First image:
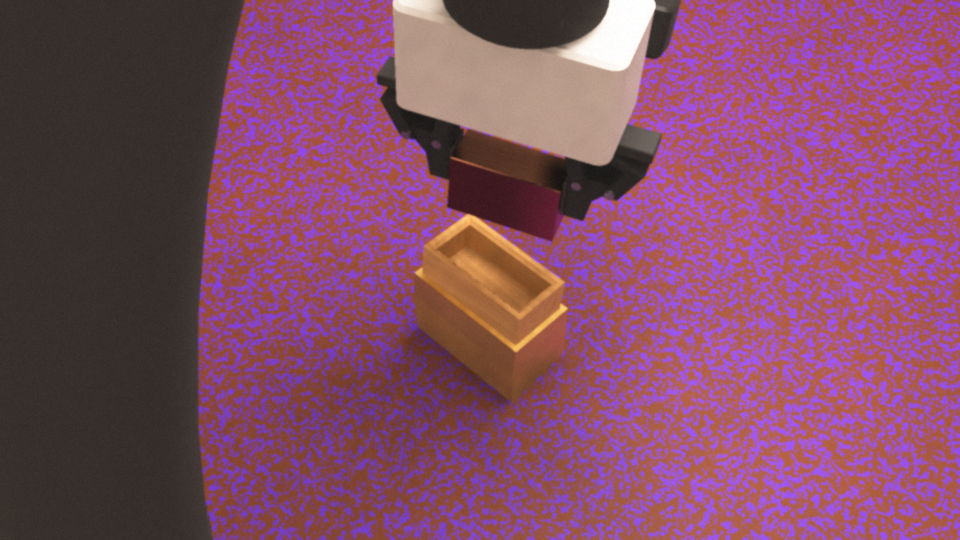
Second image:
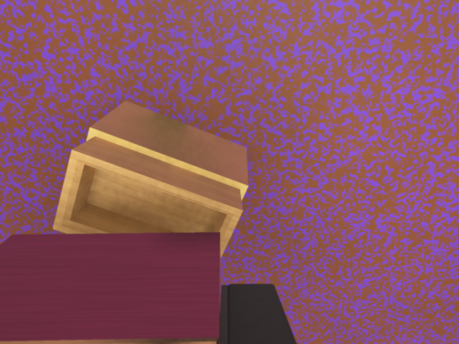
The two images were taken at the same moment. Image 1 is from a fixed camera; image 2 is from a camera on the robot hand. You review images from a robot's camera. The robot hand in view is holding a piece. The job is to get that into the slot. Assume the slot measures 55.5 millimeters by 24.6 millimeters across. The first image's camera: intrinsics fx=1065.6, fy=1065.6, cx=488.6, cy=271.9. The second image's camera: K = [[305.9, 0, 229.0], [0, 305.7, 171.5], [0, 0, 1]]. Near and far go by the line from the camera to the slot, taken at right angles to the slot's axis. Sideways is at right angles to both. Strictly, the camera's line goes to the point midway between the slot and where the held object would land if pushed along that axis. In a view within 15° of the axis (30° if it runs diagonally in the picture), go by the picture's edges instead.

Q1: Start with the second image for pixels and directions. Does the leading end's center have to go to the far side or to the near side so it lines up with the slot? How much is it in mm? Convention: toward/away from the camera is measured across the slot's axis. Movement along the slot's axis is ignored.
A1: far side, 5.1 mm
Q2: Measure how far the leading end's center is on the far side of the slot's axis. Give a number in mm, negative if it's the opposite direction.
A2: -5.1
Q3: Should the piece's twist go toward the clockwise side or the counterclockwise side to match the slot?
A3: clockwise
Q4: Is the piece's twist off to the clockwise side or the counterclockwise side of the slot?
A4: counterclockwise
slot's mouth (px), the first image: [493, 264]
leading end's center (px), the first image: [506, 209]
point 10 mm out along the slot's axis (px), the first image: [495, 250]
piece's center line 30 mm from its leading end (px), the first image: [512, 163]
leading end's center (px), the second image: [122, 267]
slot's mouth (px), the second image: [147, 219]
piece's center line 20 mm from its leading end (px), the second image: [92, 329]
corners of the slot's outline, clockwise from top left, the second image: [81, 165], [227, 216], [204, 266], [67, 223]
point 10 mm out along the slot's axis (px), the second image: [140, 233]
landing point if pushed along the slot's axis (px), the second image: [151, 208]
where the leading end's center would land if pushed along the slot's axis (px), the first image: [500, 258]
